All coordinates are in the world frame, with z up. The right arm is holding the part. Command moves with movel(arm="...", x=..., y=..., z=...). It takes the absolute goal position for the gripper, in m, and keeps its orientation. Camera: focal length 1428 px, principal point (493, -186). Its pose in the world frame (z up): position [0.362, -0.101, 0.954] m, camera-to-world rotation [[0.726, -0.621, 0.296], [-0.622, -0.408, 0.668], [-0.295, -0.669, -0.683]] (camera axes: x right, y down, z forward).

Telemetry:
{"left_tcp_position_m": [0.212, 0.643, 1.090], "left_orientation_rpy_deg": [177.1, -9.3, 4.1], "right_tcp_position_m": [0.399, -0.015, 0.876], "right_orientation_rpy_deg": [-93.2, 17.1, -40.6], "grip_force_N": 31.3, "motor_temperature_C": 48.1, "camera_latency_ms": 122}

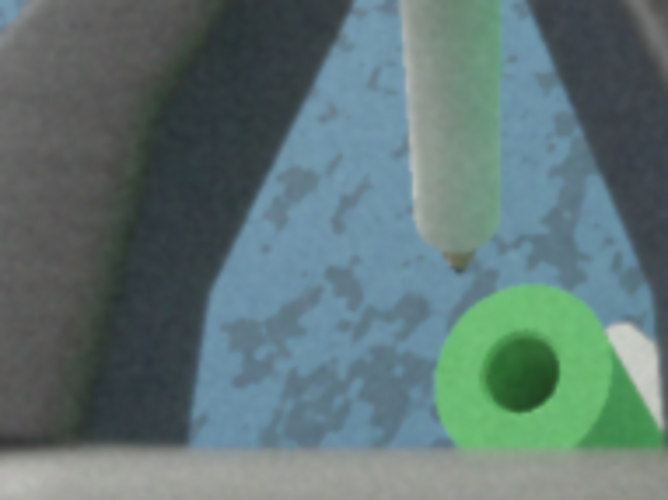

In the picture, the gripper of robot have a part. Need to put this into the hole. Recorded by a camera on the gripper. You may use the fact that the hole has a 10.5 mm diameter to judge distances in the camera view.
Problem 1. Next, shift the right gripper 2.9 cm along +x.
movel(arm="right", x=0.428, y=-0.015, z=0.876)
